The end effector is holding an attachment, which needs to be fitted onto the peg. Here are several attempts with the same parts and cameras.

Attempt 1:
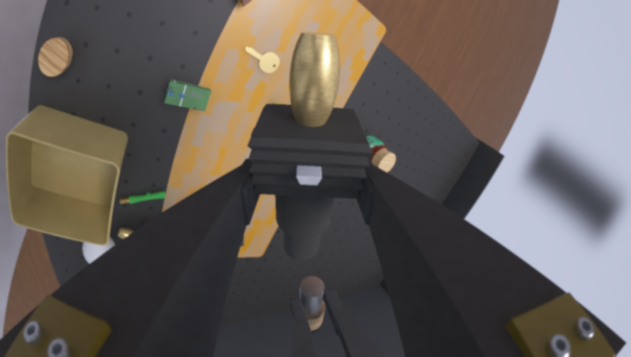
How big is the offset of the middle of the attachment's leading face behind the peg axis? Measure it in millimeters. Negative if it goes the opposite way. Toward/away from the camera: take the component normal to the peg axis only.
11

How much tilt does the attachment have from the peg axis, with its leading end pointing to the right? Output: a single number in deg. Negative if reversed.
-2

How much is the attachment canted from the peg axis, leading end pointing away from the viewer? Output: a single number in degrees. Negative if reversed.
0

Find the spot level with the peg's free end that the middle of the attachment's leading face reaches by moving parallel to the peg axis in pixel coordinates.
(301, 272)

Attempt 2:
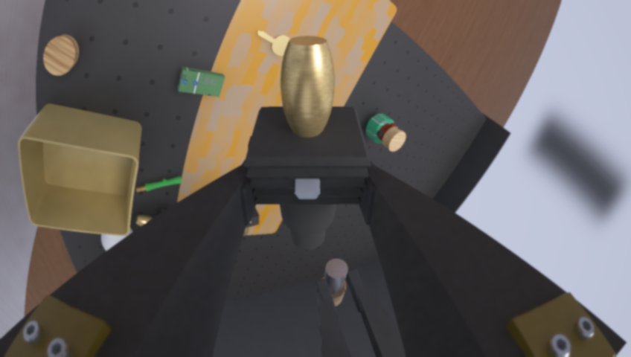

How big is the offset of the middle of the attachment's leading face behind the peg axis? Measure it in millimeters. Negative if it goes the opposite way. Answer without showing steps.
4

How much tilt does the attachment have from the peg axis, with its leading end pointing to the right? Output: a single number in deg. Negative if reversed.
0

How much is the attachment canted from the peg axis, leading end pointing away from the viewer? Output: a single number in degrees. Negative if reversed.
3

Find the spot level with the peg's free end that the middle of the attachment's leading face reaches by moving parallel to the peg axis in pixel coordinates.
(308, 260)

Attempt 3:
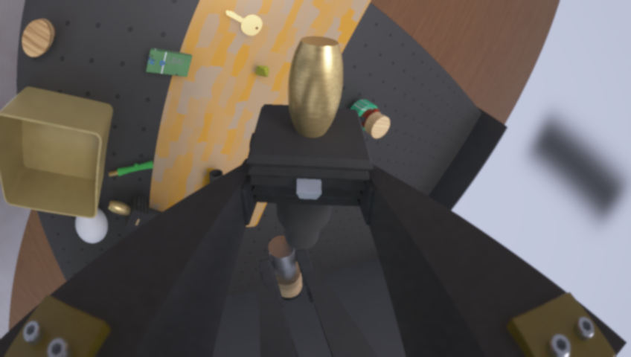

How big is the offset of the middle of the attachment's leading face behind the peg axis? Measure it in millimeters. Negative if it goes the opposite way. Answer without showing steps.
5

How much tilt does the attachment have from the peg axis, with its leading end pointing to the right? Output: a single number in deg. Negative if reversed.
-3

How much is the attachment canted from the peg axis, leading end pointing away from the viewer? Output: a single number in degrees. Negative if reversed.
4

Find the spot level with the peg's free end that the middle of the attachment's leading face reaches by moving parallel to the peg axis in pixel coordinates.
(301, 237)

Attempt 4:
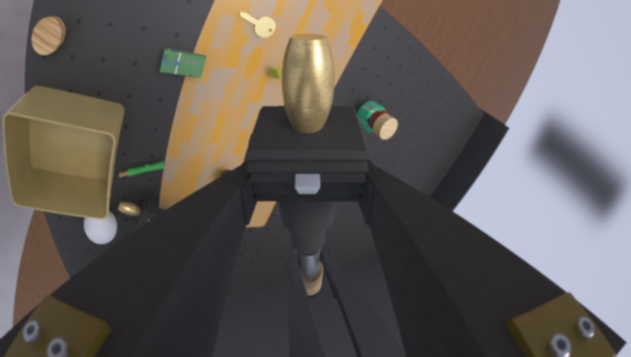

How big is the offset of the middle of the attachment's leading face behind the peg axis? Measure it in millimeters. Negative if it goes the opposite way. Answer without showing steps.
0

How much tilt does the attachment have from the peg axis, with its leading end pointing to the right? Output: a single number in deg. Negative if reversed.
0

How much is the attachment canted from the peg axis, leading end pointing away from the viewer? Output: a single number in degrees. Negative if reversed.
0

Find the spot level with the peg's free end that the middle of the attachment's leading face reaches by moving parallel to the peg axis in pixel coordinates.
(307, 245)

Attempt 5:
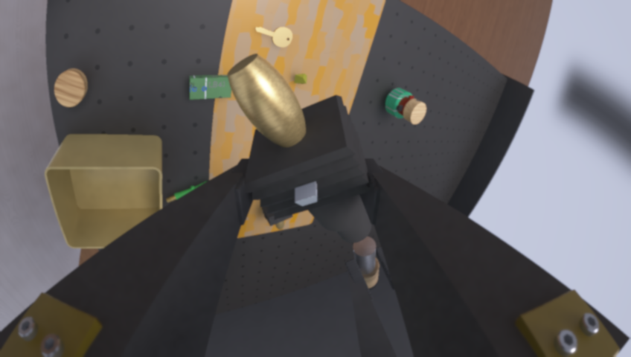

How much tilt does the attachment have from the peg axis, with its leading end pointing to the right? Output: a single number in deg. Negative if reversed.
14

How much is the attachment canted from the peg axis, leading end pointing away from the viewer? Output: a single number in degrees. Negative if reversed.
4

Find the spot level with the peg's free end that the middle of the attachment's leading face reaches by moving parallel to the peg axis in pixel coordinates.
(357, 246)

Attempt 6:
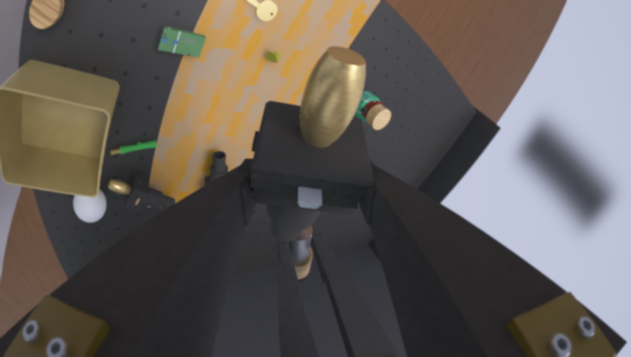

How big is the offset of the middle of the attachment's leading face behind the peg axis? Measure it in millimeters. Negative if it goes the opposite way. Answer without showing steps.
-1

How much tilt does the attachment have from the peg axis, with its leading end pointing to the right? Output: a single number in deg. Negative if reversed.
-8

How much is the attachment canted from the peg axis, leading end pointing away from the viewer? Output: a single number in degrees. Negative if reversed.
7

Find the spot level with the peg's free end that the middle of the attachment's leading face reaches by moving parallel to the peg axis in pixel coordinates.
(286, 230)

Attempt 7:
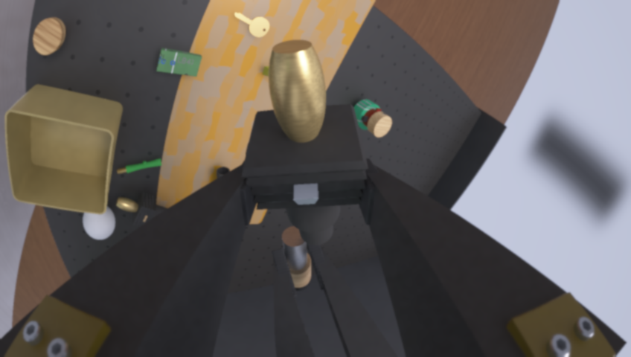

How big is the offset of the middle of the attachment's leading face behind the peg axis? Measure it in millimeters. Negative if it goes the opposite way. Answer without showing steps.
-1

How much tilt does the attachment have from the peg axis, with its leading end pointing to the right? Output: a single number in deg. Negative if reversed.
5

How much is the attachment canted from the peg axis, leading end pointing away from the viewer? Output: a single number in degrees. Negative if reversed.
7

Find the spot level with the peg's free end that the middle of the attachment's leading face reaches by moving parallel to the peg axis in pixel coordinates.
(315, 236)
